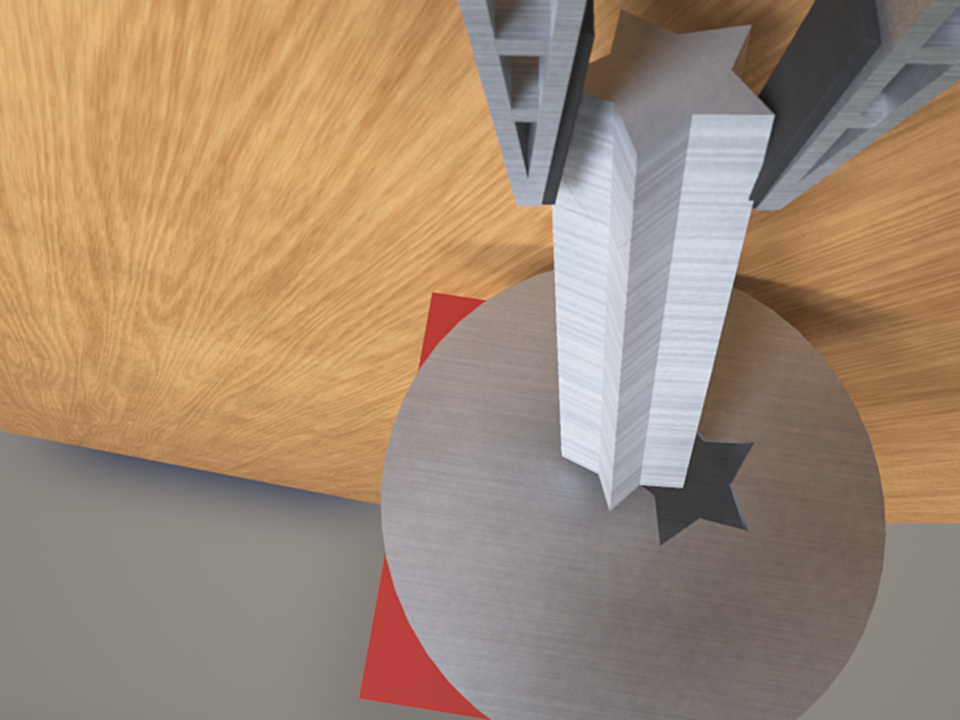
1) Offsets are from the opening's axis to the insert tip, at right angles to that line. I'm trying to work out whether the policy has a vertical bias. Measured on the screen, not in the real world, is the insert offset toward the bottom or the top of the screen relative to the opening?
Top

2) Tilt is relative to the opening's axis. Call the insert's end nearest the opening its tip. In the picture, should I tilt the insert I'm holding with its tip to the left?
Yes

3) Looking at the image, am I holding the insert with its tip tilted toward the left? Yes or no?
No

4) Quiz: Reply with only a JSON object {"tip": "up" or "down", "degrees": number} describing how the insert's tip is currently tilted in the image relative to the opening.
{"tip": "down", "degrees": 18}

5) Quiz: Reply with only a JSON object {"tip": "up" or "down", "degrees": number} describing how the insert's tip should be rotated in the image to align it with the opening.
{"tip": "up", "degrees": 18}

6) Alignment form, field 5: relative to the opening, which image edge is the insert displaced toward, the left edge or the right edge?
Left edge

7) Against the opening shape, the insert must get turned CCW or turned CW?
CW
